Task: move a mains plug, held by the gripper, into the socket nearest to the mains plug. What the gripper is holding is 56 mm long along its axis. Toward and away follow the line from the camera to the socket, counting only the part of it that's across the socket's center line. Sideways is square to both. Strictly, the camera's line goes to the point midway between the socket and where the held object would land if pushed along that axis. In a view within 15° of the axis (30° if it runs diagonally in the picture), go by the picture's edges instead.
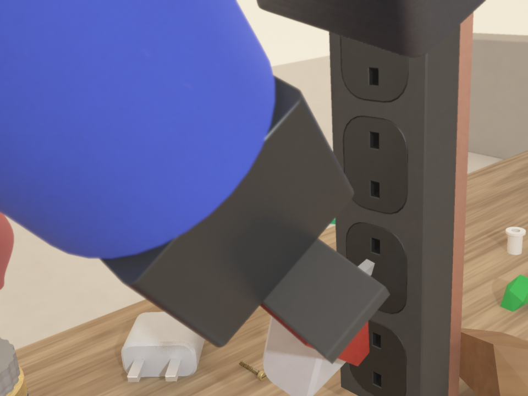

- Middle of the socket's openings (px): [375, 268]
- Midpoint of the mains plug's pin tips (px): [364, 285]
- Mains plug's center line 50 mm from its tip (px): [299, 344]
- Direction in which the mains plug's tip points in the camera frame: [0.61, -0.35, 0.71]
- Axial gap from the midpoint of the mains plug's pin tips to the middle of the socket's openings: 13.1 mm
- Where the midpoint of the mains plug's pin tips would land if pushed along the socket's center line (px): [381, 275]
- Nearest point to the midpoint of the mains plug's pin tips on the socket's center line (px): [357, 278]
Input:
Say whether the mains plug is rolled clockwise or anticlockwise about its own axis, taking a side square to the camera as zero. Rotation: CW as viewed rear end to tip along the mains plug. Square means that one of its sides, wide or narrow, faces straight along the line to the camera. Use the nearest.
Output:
Anticlockwise
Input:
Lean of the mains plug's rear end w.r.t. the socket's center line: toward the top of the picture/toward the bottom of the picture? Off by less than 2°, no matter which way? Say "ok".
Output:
Down
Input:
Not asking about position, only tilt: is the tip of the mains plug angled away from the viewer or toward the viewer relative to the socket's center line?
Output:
Away
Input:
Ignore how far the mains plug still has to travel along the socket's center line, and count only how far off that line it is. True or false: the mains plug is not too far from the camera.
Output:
True
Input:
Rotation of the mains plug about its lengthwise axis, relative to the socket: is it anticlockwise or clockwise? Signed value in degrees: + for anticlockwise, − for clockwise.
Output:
-17
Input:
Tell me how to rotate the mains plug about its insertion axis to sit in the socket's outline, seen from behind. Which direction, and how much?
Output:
Counterclockwise, 17 degrees
